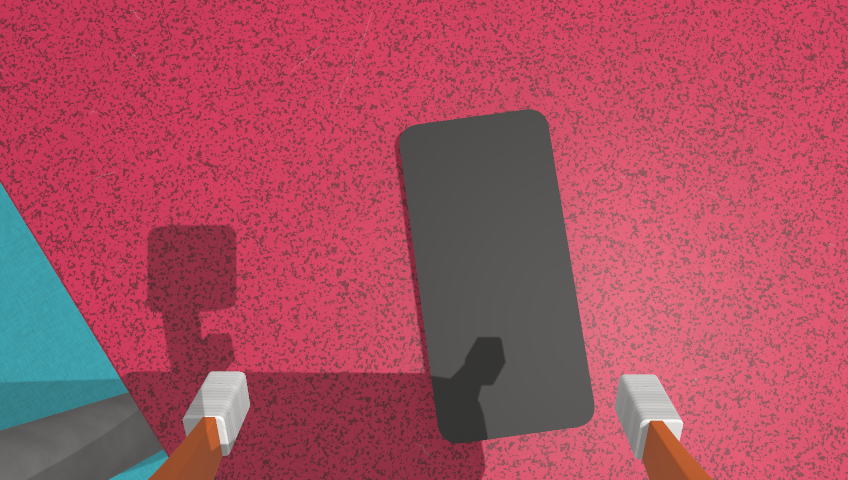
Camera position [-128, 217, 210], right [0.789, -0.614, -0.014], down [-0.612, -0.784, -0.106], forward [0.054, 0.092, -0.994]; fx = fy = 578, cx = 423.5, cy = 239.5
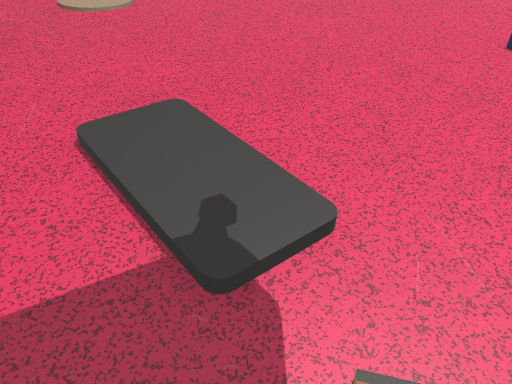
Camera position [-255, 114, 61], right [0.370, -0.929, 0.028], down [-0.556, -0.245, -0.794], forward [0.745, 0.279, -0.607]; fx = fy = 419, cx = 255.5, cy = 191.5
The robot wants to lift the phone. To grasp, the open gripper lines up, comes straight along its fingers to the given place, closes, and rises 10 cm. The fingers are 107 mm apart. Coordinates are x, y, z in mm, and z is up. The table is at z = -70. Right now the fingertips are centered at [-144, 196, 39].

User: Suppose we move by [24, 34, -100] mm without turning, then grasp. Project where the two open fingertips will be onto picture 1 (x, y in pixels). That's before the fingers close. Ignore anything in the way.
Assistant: [314, 267] and [541, 268]

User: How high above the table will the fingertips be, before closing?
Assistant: 8 mm

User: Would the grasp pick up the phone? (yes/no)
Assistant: no

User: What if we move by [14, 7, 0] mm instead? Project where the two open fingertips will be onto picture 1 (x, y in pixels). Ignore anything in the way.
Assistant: [272, 339] and [637, 341]

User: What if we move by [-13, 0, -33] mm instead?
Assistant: [247, 399] and [555, 401]

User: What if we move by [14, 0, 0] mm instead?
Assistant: [288, 358] and [654, 361]

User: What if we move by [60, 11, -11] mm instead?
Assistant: [391, 238] and [730, 239]

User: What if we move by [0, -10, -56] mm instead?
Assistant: [310, 389] and [587, 391]

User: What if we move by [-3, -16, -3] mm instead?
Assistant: [277, 438] and [641, 441]
